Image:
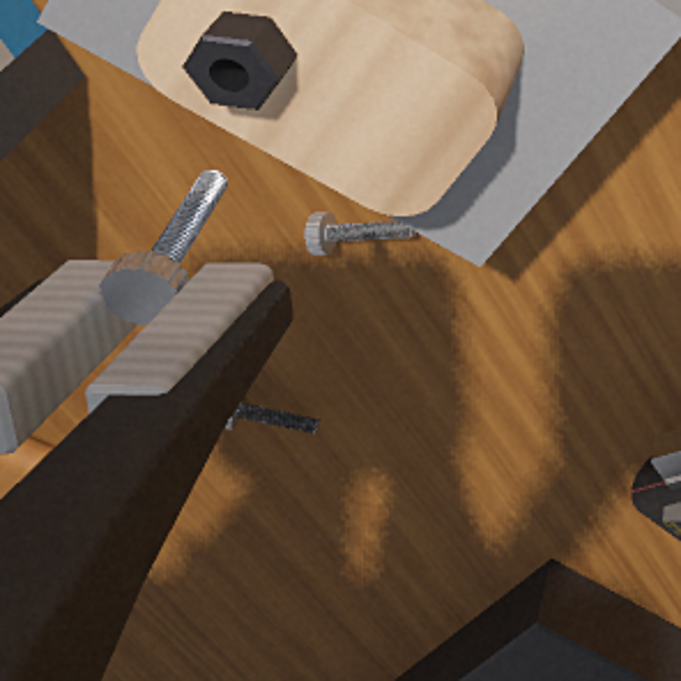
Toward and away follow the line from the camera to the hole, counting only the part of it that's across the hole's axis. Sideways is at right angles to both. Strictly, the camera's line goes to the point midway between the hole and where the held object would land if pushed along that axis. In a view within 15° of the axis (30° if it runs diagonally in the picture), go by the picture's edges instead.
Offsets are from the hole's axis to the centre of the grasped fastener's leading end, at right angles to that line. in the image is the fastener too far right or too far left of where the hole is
too far right
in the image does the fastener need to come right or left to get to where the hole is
left
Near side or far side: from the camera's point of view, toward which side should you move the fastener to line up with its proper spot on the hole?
Near side
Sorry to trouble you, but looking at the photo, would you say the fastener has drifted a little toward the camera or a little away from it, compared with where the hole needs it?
away
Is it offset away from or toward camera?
Away
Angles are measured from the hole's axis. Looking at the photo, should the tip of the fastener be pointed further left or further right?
It should be pointed further right.
